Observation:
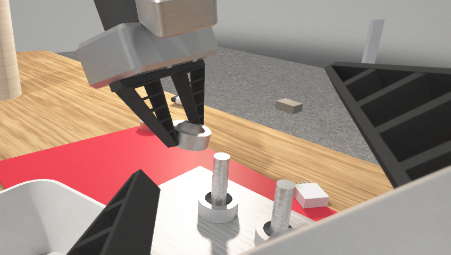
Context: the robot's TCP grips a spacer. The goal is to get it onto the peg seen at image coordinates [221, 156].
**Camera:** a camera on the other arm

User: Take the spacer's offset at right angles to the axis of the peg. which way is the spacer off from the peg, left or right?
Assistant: left
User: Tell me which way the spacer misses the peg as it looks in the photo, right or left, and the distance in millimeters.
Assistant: Left, 27.5 millimeters
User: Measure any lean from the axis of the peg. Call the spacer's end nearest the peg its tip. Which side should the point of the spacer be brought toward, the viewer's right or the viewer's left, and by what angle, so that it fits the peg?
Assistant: The viewer's right, 10°
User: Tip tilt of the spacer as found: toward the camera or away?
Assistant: As found, the tip is tilted 2° toward the camera.
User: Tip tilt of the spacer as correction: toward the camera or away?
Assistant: As correction, the tip should be tilted 2° away from the camera.
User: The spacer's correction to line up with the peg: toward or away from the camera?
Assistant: Toward
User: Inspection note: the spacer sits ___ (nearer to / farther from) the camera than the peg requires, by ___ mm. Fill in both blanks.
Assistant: Farther from, 16.0 mm
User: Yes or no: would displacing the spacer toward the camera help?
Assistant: Yes
